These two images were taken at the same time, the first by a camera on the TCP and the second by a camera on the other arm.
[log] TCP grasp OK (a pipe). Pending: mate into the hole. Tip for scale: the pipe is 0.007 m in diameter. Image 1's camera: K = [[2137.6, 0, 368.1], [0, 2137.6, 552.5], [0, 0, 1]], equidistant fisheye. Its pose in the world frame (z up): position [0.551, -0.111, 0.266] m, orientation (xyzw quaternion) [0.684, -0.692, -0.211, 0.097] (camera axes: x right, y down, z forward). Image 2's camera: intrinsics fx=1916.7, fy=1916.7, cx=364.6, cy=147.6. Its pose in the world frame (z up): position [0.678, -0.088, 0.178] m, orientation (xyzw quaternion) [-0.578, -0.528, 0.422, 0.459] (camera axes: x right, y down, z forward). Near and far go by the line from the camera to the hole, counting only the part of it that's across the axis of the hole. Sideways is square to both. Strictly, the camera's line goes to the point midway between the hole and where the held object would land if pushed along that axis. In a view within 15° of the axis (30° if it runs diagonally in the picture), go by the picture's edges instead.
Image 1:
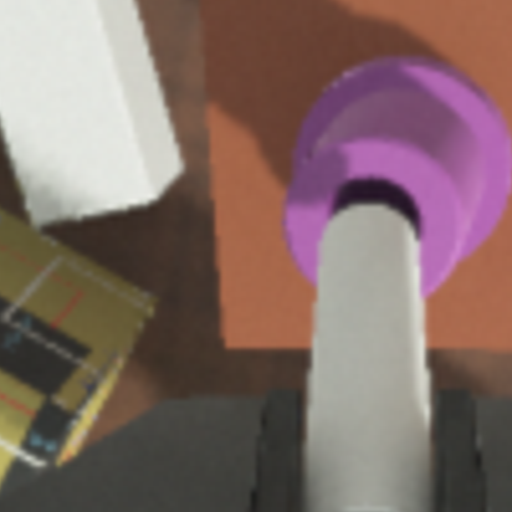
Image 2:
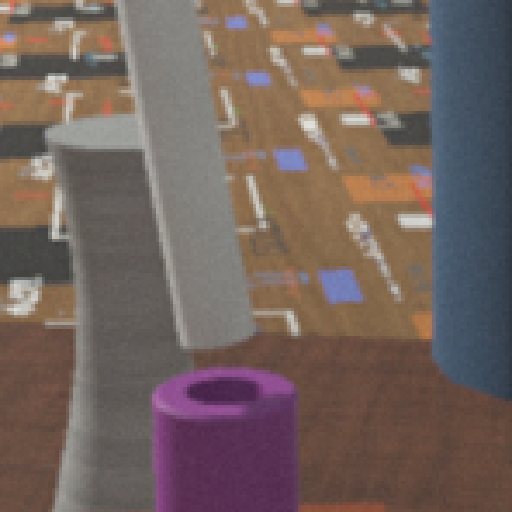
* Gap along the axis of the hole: 0.0053 m
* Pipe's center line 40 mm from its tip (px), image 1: [368, 466]
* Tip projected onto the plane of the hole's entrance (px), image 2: [219, 389]

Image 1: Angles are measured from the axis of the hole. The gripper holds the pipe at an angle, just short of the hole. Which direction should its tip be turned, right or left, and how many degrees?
Right, 8 degrees
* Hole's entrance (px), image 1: [371, 224]
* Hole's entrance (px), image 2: [225, 391]
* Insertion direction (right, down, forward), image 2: [0.00, 0.97, 0.22]
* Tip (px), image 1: [368, 250]
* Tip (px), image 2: [217, 335]

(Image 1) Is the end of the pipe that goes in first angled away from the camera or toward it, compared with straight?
away

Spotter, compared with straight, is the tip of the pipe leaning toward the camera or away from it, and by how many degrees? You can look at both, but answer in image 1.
Away from the camera, 4°

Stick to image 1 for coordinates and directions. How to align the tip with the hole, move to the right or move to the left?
Left

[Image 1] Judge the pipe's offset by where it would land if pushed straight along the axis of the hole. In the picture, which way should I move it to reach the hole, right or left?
left
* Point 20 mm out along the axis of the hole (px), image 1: [325, 310]
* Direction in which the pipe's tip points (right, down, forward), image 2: [0.16, 0.96, 0.23]
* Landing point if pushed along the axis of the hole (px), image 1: [379, 229]
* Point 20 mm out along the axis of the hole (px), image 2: [220, 185]
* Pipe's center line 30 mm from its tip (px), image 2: [159, 24]

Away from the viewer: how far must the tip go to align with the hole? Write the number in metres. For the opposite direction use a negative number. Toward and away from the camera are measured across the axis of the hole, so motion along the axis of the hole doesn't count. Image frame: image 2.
-0.0004
